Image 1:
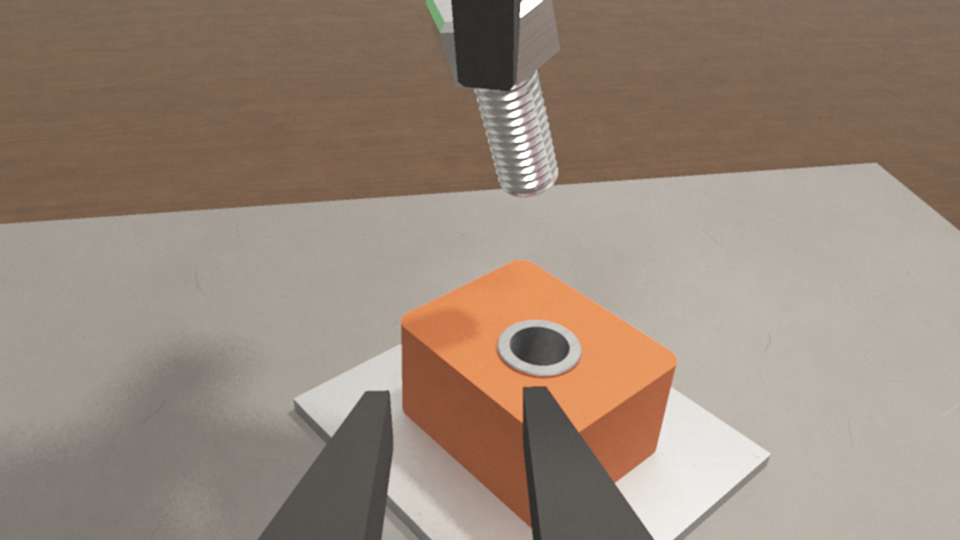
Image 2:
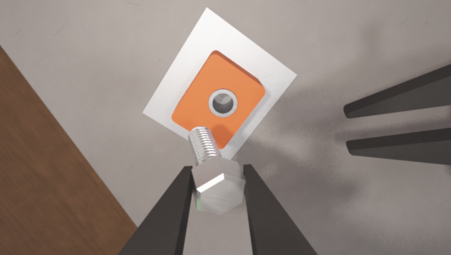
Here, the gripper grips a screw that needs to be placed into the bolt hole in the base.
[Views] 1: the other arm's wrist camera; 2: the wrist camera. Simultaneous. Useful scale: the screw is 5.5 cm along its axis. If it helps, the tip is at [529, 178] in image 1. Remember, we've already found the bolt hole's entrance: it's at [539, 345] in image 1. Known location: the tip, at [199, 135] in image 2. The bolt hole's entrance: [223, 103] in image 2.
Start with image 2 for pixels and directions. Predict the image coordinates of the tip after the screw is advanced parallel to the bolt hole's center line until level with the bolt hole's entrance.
[203, 114]
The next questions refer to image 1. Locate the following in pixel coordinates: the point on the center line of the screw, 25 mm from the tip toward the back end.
[511, 102]
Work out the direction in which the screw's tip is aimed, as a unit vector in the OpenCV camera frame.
[0.22, 0.66, 0.72]
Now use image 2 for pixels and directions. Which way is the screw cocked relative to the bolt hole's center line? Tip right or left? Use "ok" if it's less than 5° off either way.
left
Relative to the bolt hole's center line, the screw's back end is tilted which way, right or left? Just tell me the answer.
right
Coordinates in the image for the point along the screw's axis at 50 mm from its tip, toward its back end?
[219, 190]
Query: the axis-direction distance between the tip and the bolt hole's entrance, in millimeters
42.9 mm
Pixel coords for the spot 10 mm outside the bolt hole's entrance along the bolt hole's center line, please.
[223, 107]
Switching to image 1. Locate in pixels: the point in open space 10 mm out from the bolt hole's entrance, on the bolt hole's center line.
[542, 317]
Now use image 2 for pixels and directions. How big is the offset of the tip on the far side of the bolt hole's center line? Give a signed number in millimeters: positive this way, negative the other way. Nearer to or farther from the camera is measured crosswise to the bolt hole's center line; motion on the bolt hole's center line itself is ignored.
10.8
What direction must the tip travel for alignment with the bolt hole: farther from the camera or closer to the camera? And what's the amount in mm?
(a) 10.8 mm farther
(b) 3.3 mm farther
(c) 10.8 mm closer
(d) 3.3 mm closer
c
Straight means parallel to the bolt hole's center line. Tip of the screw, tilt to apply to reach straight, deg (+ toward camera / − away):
-10°
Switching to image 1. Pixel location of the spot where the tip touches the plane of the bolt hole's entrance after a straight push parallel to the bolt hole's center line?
[517, 306]
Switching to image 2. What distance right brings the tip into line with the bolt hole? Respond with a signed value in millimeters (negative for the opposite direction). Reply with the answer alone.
14.5
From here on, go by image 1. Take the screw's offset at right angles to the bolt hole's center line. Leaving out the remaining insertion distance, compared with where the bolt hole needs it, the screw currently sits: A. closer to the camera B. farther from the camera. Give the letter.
B
